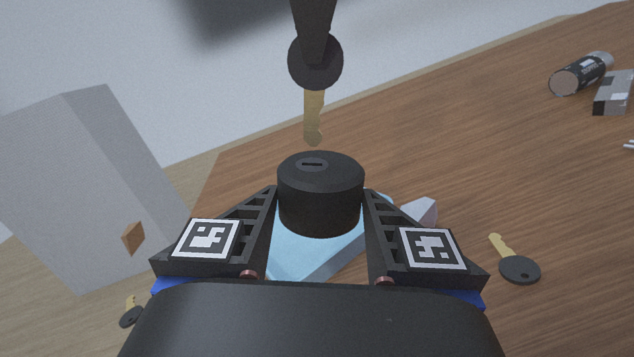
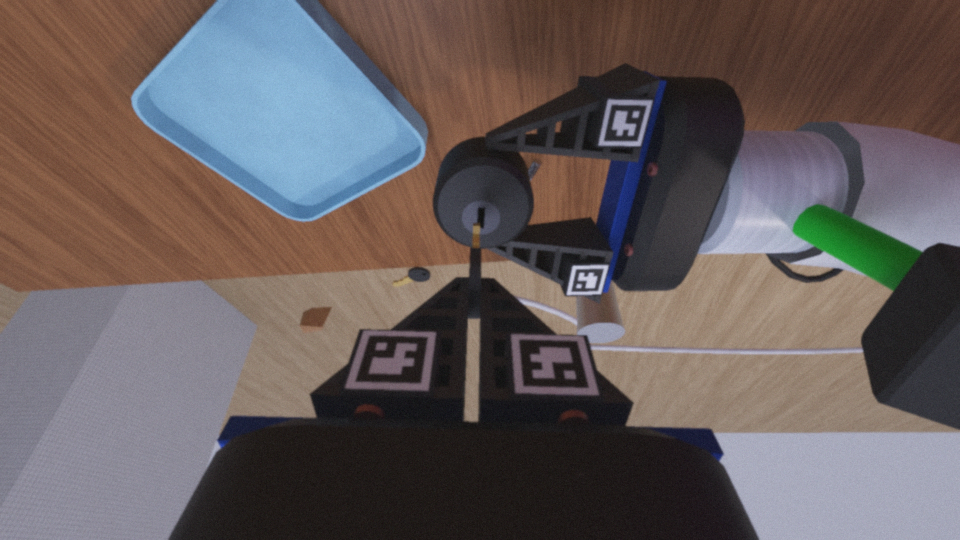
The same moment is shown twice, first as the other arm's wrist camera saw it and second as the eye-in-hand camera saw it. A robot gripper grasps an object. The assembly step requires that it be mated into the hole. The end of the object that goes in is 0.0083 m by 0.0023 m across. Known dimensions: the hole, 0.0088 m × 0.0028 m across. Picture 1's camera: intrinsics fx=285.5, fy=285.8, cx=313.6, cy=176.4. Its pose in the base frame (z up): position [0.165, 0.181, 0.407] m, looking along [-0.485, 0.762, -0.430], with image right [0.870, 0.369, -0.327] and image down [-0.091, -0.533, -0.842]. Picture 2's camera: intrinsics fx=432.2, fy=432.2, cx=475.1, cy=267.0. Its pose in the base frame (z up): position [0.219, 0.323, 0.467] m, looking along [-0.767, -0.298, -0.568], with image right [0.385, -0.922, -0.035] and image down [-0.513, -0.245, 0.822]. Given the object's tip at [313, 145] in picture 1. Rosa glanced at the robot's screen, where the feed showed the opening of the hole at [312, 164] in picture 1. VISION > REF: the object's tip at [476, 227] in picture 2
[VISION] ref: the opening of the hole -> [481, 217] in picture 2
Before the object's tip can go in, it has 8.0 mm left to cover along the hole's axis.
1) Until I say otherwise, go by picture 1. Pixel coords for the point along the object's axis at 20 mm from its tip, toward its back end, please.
[314, 97]
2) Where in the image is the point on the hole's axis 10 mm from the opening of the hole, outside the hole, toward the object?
[312, 142]
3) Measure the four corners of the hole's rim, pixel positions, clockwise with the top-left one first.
[302, 162], [322, 163], [322, 166], [301, 165]
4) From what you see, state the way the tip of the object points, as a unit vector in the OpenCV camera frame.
[-0.02, 0.88, 0.47]
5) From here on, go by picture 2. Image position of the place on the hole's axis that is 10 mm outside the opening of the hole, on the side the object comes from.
[480, 231]
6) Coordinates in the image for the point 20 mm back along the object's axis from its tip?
[475, 258]
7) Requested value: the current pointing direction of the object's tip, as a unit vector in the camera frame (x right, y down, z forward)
[0.02, -0.57, 0.82]
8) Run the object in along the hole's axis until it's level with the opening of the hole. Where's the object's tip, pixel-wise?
[476, 216]
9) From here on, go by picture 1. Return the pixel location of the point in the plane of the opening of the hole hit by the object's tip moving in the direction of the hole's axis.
[313, 162]
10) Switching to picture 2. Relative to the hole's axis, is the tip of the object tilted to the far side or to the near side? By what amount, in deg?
0°
